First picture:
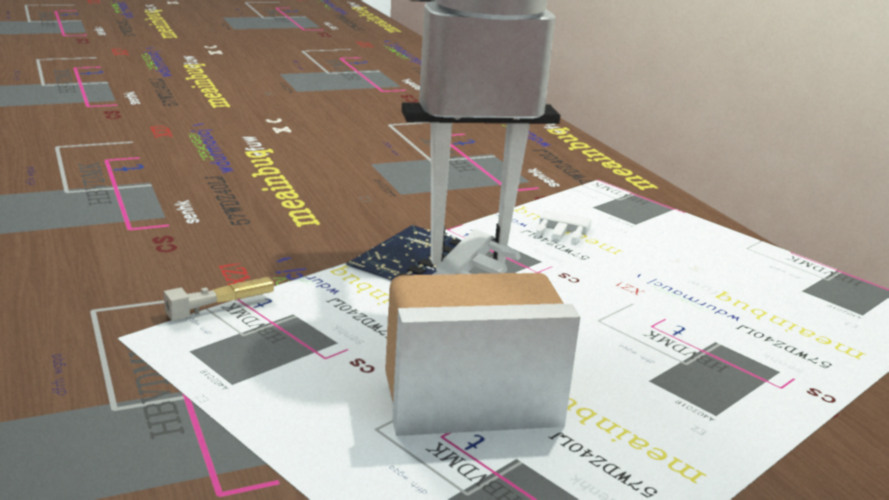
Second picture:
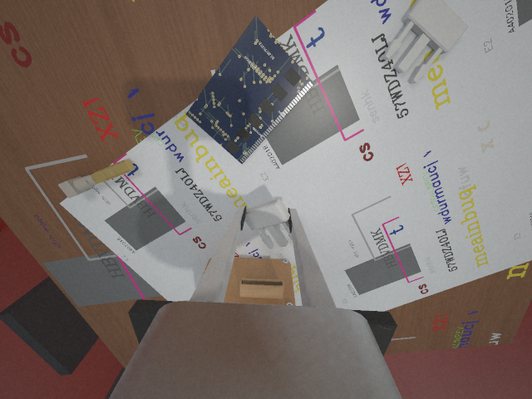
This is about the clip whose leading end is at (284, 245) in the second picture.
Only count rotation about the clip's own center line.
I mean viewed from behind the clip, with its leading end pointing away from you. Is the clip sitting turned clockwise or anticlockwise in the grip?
clockwise
